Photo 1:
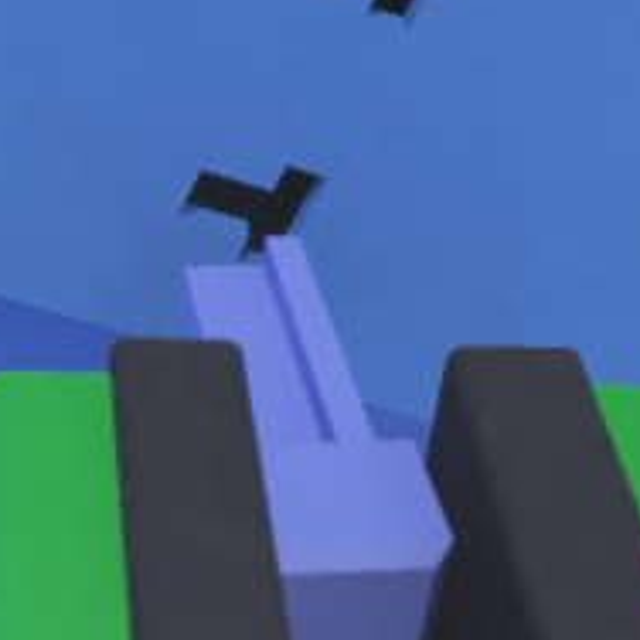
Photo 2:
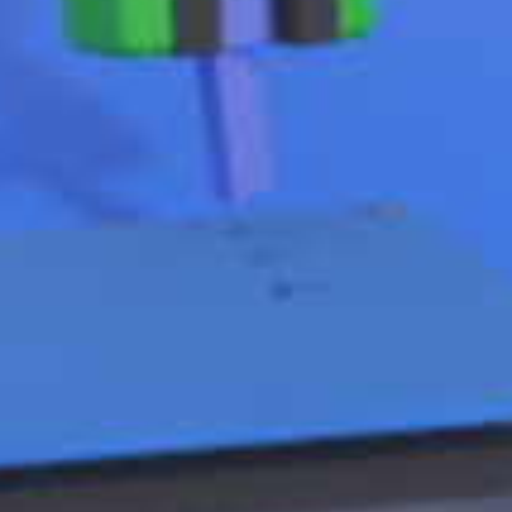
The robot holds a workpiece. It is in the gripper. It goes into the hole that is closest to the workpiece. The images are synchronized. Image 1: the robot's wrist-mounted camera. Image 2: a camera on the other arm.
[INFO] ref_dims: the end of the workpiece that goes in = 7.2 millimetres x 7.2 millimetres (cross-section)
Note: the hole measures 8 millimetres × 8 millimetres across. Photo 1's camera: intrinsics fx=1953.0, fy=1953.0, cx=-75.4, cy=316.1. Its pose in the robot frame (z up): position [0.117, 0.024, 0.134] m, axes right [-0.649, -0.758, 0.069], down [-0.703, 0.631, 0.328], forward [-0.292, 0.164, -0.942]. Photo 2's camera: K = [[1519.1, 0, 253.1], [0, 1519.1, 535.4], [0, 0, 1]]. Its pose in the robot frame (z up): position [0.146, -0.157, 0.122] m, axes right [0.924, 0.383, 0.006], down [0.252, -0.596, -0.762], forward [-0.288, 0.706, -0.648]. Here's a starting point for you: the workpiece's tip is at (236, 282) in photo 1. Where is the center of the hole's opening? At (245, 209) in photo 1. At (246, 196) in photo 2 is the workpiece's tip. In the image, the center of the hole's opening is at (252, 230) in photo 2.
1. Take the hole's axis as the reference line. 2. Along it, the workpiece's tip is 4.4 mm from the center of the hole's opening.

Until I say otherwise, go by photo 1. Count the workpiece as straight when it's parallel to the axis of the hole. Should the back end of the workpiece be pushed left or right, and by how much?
Left, 5°
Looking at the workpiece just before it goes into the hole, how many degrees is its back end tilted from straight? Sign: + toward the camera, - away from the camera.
-2°
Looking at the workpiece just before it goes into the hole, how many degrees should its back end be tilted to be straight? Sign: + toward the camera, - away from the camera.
+2°
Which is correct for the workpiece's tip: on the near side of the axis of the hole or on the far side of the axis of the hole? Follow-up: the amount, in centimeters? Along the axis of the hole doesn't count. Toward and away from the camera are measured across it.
Far side, 0.25 cm
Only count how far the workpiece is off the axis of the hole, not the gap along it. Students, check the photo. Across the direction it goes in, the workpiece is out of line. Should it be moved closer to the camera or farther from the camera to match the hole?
Closer
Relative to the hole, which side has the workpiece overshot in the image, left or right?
Left
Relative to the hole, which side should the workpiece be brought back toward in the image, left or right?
Right
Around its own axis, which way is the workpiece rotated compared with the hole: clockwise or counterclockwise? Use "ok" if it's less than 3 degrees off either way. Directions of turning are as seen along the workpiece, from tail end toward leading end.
Counterclockwise
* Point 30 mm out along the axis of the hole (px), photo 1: (302, 520)
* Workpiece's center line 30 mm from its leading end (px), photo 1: (345, 620)
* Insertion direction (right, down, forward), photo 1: [0.03, -0.59, 0.80]
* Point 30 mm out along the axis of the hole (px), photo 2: (242, 12)
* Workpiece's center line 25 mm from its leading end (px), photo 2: (223, 18)
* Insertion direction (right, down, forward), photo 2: [0.04, 0.92, 0.38]
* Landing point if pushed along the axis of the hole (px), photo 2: (248, 226)
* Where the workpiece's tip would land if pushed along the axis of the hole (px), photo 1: (230, 243)
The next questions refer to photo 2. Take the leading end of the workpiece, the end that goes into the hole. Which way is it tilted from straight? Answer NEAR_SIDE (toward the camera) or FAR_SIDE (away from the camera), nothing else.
FAR_SIDE
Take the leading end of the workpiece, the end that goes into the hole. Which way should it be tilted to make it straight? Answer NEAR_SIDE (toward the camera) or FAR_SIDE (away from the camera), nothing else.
NEAR_SIDE
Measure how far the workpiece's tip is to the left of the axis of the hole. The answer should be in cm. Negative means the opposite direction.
0.05
